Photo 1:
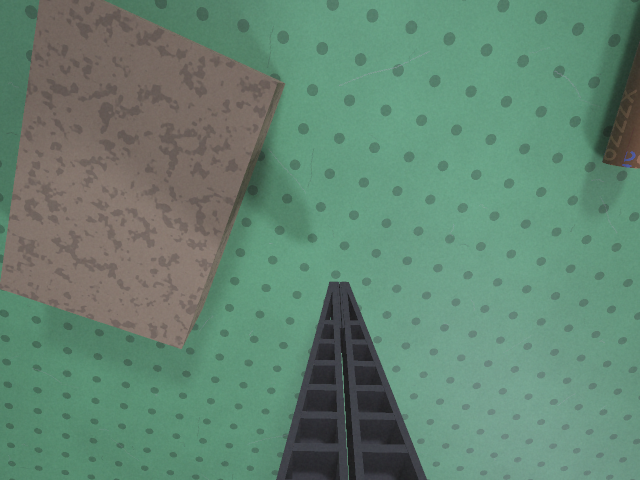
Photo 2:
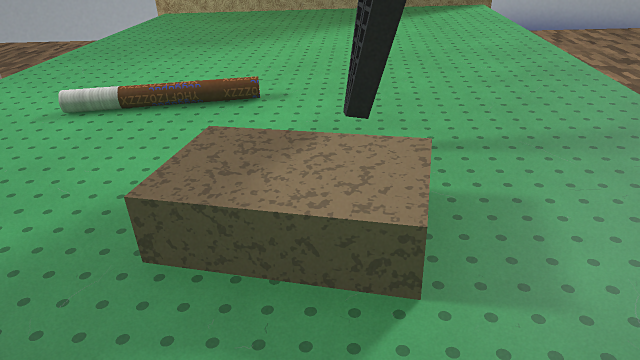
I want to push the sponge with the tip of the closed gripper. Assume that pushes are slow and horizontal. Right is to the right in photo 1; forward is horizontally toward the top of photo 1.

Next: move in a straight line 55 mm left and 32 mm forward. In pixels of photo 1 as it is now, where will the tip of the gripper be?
(186, 216)

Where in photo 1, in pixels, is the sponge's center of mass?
(143, 185)

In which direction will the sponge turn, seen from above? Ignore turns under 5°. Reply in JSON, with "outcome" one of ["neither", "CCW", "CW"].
{"outcome": "neither"}
